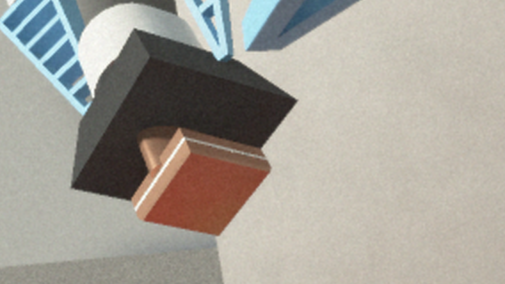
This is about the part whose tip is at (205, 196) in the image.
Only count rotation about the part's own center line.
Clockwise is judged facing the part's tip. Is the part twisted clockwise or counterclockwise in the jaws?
Counterclockwise
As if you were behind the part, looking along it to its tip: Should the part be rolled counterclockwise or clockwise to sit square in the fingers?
Counterclockwise
